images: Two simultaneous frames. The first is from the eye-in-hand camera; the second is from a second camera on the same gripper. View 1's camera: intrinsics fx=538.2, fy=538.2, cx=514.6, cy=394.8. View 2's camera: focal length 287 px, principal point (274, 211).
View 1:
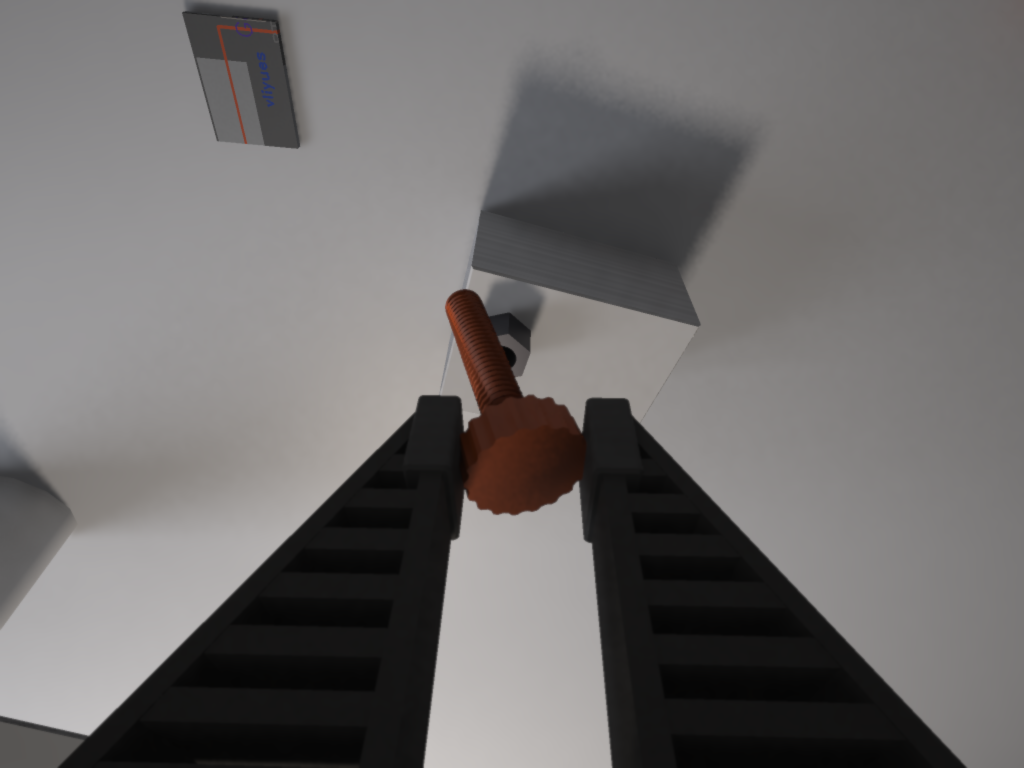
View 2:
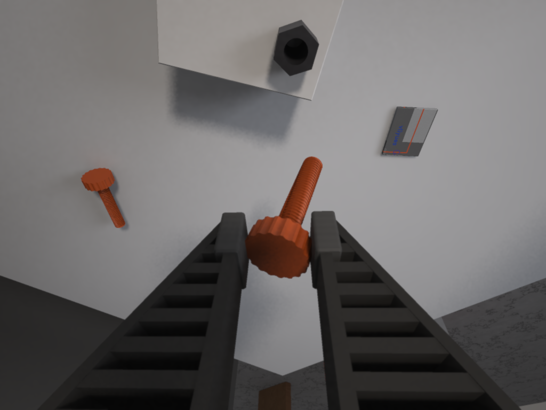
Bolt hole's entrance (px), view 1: (500, 358)
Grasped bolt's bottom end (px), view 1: (463, 304)
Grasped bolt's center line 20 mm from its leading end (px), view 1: (485, 361)
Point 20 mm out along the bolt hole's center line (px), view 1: (497, 405)
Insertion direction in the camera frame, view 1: [0.02, -0.67, 0.74]
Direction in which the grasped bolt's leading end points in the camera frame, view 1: [-0.27, -0.64, 0.72]
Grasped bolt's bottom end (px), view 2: (312, 164)
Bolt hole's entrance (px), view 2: (295, 52)
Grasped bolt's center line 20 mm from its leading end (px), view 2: (300, 195)
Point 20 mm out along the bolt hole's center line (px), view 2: (297, 67)
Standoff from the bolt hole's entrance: 25.6 mm
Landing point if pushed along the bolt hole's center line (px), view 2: (308, 134)
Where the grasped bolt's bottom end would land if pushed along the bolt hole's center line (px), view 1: (473, 248)
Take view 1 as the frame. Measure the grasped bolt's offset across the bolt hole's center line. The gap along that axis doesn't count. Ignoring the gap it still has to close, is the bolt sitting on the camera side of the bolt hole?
Yes
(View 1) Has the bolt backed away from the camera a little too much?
No
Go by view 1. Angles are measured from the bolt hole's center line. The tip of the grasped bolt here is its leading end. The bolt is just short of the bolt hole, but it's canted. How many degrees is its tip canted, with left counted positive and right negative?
+17°
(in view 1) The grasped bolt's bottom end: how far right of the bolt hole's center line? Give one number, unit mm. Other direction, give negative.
-10.3
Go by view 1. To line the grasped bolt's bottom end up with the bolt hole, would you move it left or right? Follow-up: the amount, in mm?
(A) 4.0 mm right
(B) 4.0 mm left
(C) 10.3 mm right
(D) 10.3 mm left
C
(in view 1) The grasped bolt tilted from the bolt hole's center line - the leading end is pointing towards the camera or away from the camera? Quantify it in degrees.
3° away
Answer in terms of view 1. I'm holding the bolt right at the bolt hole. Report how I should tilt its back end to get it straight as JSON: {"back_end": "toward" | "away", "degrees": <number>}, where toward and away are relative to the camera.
{"back_end": "away", "degrees": 3}
